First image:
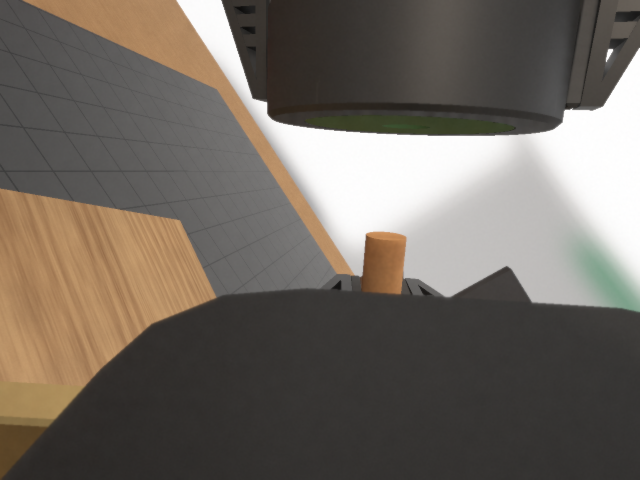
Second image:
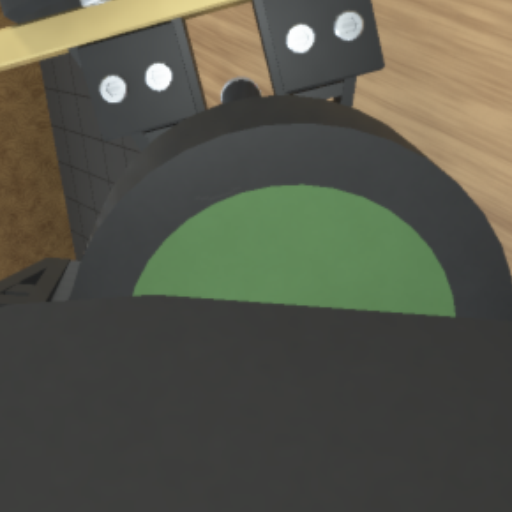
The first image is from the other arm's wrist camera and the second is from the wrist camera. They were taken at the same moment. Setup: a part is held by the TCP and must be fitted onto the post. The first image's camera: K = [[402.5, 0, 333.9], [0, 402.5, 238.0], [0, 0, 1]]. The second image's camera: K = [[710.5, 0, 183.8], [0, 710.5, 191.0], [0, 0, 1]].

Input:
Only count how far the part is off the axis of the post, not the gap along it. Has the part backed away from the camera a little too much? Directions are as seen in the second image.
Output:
No
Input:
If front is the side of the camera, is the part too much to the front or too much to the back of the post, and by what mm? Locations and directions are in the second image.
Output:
Too much to the front, 4.3 mm.
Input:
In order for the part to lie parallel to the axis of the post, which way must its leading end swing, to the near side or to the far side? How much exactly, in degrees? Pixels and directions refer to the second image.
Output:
Far side, 1°
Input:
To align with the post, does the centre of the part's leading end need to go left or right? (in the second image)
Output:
Right
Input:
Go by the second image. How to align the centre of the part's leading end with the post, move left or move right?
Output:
Right
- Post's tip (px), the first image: [386, 235]
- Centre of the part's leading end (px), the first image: [405, 126]
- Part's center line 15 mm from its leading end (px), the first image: [412, 37]
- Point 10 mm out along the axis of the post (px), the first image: [390, 186]
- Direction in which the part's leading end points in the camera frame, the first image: [-0.05, 0.98, 0.20]
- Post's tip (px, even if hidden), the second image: [276, 246]
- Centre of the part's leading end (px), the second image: [274, 277]
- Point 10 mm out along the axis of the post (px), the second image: [282, 271]
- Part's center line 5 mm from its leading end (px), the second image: [278, 294]
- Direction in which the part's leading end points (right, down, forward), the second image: [0.02, -0.31, 0.95]
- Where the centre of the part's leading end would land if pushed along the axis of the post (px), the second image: [263, 224]
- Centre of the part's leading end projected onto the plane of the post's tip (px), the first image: [394, 240]
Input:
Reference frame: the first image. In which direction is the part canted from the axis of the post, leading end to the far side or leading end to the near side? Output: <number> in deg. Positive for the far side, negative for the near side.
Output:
-1
